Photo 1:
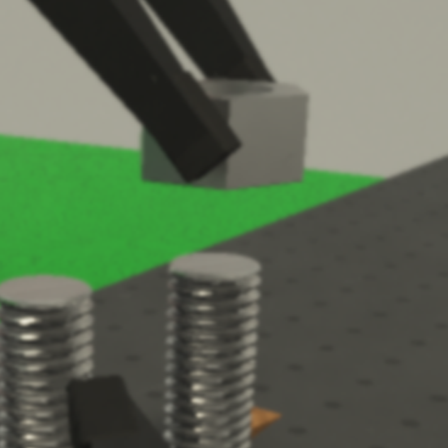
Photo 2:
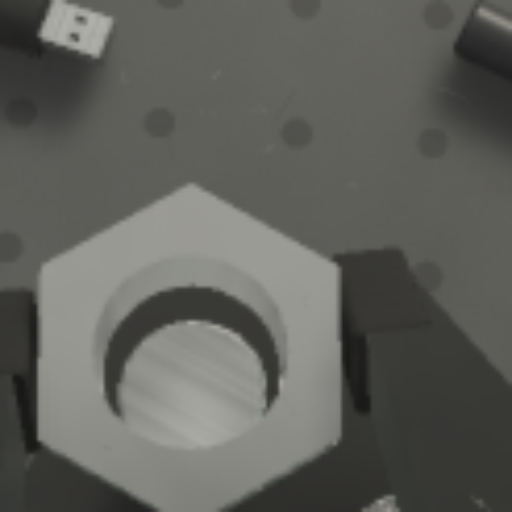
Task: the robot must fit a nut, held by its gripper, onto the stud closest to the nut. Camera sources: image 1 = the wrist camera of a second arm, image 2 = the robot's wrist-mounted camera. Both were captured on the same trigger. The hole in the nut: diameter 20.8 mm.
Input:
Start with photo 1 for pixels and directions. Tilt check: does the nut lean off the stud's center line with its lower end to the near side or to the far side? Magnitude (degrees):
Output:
0°
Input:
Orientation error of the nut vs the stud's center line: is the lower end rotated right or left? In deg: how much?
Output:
0°
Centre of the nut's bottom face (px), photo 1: (218, 173)
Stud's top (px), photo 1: (214, 263)
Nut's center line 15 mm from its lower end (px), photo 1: (221, 98)
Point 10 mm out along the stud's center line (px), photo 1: (216, 216)
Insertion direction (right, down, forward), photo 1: [0.00, 0.94, 0.35]
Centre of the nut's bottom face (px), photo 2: (192, 372)
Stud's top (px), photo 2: (192, 392)
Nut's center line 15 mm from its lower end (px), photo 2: (190, 353)
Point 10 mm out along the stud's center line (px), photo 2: (191, 383)
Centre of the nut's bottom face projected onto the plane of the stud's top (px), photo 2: (194, 392)
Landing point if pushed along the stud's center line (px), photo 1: (214, 263)
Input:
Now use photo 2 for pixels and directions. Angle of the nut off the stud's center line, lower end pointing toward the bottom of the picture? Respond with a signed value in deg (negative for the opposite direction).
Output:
0
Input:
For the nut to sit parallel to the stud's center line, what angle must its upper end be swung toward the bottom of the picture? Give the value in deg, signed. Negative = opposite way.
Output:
0
